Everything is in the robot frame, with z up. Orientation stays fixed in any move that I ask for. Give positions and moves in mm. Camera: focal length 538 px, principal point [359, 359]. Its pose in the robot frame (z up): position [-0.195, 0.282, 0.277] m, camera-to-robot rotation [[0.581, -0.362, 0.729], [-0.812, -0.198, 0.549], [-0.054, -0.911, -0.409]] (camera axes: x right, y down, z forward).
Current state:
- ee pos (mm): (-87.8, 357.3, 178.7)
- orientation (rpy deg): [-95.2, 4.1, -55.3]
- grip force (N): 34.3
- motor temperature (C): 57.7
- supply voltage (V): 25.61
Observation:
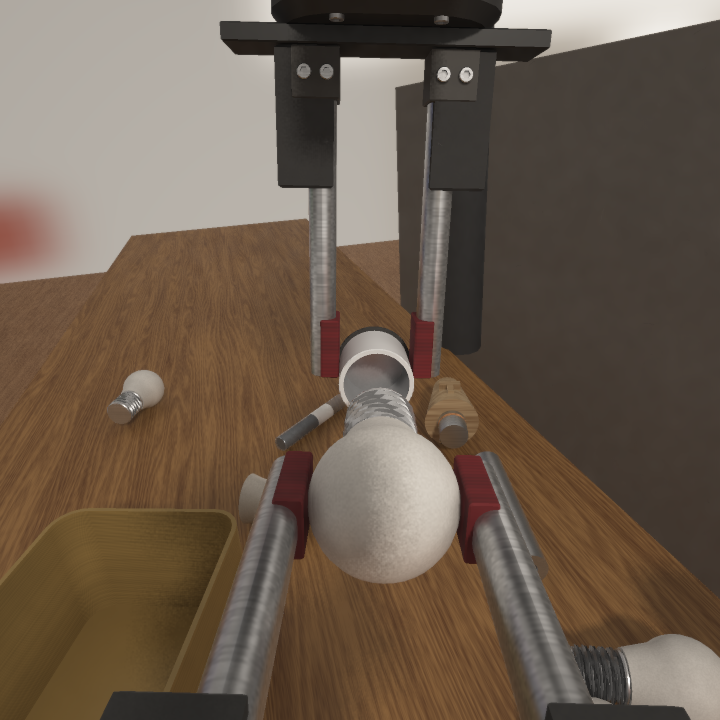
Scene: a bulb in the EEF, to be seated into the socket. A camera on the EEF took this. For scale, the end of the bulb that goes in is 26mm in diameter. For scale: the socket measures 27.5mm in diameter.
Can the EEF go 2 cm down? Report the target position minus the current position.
(0.0, 0.0, -20.0)
